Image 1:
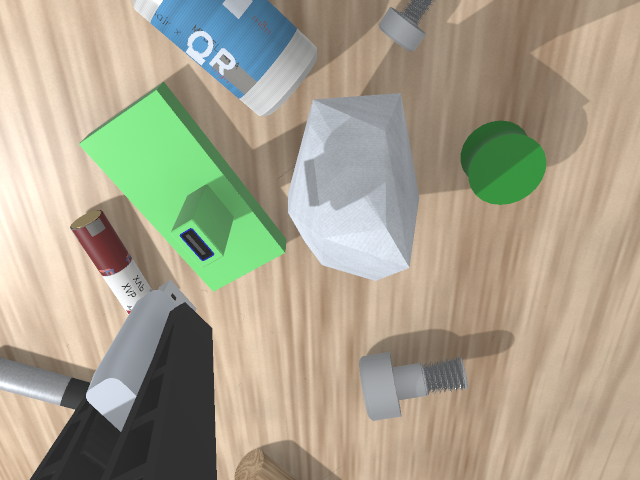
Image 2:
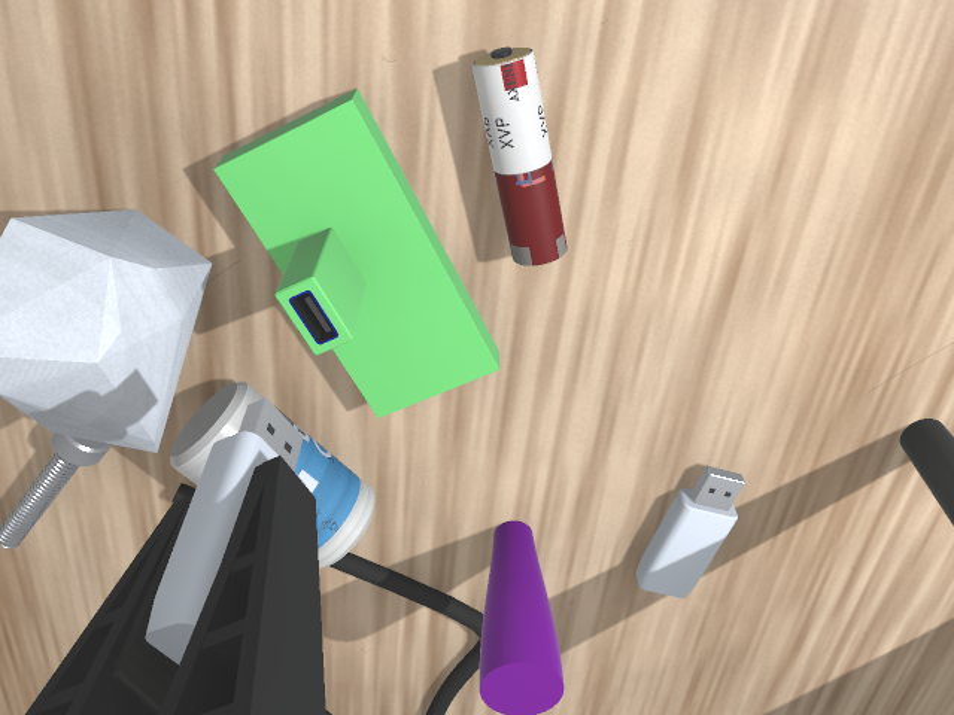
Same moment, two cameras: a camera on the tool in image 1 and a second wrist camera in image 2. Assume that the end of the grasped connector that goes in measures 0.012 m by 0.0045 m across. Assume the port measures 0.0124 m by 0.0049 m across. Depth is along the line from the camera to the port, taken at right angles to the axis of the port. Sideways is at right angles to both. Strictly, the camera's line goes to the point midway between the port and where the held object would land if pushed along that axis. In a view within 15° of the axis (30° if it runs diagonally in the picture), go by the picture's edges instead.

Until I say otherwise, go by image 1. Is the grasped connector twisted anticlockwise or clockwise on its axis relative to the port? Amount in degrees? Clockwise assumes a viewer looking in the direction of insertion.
anticlockwise, 2°
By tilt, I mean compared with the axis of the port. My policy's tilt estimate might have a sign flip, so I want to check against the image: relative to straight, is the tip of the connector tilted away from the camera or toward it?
The tip is tilted away from the camera.
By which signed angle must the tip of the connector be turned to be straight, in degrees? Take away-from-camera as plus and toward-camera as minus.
-8°
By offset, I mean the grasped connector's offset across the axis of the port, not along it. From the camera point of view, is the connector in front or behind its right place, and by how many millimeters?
In front, 4 mm
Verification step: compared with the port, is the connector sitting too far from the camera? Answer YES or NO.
NO
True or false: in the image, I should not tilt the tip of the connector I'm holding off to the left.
False
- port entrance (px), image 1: [197, 244]
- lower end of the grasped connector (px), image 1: [178, 297]
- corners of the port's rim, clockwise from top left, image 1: [180, 235], [191, 228], [213, 254], [202, 260]
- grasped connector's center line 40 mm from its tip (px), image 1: [139, 383]
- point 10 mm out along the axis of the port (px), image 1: [191, 260]
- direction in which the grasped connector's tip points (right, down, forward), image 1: [-0.01, -0.39, 0.92]
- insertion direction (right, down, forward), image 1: [0.00, -0.52, 0.85]
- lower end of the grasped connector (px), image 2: [276, 421]
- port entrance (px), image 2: [314, 317]
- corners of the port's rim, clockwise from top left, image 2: [290, 300], [308, 291], [337, 335], [319, 343]
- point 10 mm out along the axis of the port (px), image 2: [306, 340]
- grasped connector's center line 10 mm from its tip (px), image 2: [264, 459]
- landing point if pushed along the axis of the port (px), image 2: [307, 330]
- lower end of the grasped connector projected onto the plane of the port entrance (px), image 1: [200, 236]
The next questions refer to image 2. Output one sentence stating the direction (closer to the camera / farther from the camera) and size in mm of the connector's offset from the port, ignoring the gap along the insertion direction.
The connector is 4 mm farther from the camera.
